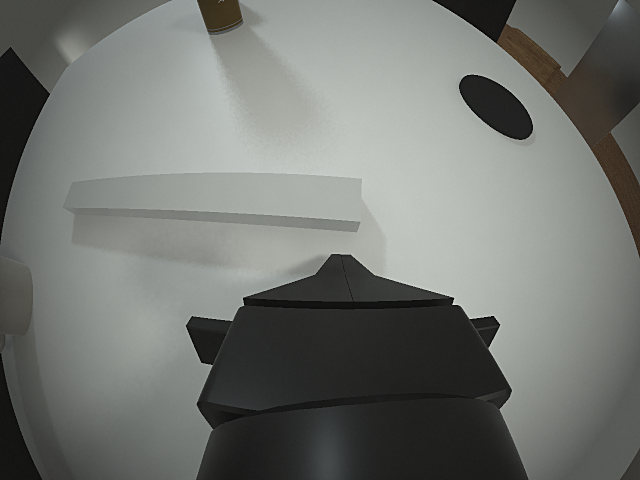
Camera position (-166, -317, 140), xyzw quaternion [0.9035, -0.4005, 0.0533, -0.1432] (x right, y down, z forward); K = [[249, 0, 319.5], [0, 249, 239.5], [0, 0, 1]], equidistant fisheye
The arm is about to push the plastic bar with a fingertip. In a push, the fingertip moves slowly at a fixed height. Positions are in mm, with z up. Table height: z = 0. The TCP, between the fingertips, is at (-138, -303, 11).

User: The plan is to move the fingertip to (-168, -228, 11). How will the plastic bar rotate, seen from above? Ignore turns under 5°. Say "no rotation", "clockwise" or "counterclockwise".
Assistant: no rotation

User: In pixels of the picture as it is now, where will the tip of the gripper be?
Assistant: (214, 213)

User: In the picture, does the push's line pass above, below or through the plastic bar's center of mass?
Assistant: Through it

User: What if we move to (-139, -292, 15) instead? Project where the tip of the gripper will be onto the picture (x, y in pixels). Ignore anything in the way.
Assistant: (323, 245)
